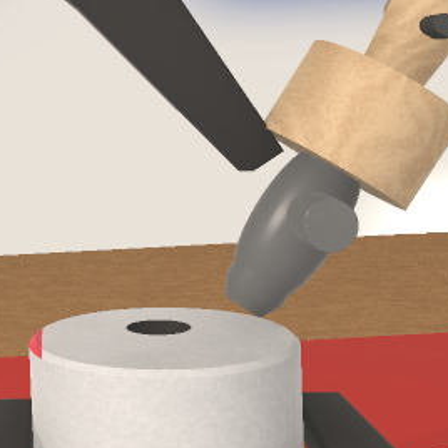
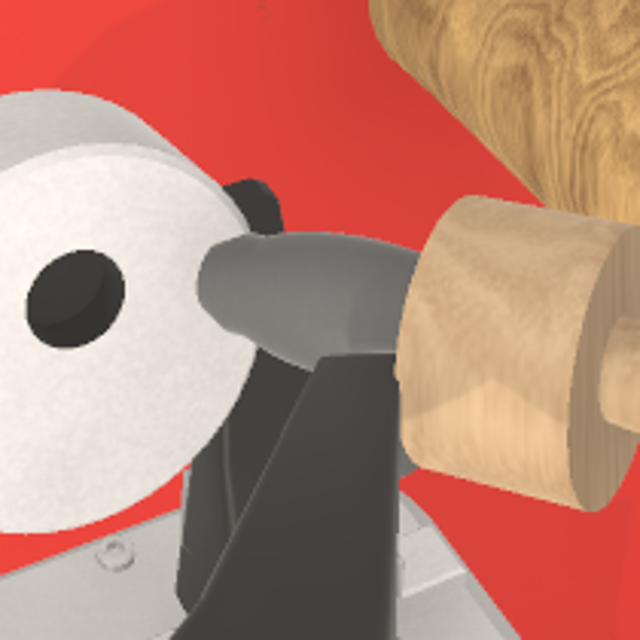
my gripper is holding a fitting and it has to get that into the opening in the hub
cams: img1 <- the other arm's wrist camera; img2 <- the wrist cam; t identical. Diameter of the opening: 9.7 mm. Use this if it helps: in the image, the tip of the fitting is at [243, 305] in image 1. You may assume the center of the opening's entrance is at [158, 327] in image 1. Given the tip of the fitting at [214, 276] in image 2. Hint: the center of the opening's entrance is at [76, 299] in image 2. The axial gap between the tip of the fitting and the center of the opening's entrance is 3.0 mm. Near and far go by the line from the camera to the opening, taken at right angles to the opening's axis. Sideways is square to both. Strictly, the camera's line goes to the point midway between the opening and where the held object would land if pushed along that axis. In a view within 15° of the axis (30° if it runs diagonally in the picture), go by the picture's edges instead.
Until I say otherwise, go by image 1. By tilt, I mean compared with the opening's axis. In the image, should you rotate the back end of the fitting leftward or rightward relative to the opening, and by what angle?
Leftward, 33°
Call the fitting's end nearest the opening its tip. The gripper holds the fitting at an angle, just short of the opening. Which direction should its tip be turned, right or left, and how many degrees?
Right, 33 degrees
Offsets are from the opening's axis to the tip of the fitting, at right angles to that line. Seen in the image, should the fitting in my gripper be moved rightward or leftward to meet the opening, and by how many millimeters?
Leftward, 12.5 mm
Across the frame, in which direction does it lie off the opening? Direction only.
right
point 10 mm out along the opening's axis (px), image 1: [155, 261]
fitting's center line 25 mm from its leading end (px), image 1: [334, 162]
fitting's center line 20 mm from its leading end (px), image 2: [410, 320]
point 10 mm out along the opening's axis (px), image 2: [118, 347]
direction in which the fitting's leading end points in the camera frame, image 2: [-0.87, -0.09, 0.48]
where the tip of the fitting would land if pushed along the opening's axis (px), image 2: [201, 263]
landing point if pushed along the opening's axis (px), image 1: [243, 325]
